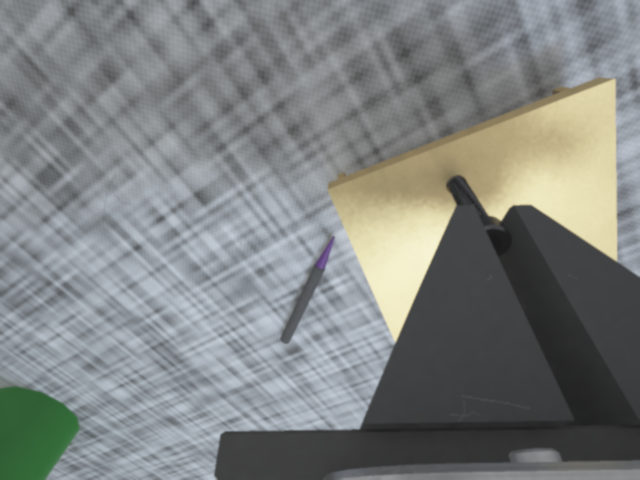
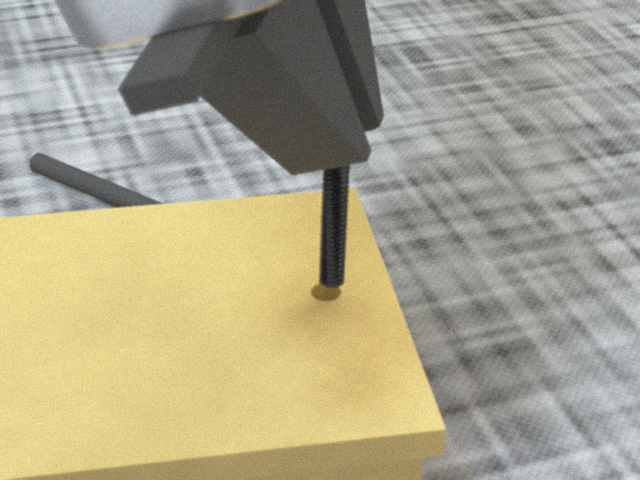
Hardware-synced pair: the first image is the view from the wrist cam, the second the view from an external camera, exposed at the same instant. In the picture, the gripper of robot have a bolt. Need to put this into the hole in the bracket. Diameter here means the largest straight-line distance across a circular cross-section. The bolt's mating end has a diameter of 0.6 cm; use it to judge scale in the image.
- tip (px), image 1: (457, 184)
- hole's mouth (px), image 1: (456, 184)
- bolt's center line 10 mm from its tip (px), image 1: (463, 195)
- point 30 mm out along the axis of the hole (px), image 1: (488, 224)
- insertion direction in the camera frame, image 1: [0.07, -0.50, 0.87]
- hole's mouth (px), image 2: (325, 291)
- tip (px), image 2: (331, 281)
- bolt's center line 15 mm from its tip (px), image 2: (334, 222)
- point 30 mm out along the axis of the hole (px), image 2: (327, 177)
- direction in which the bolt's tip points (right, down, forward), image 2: [-0.04, 0.87, 0.49]
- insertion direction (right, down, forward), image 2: [-0.02, 0.83, 0.56]
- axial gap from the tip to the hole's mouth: 2.5 mm
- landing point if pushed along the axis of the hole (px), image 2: (331, 290)
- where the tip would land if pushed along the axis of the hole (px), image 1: (455, 181)
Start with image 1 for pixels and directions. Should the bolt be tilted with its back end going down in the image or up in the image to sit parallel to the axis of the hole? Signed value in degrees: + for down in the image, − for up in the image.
0
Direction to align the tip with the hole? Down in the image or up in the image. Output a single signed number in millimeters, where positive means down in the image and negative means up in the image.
1.1
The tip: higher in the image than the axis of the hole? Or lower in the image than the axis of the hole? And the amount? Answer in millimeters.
1.1 mm higher
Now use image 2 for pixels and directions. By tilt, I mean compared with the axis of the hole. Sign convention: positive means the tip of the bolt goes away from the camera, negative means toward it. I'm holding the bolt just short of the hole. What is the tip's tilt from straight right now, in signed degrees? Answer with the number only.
-5
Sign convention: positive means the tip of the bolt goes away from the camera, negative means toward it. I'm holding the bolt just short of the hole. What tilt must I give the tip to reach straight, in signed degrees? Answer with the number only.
5
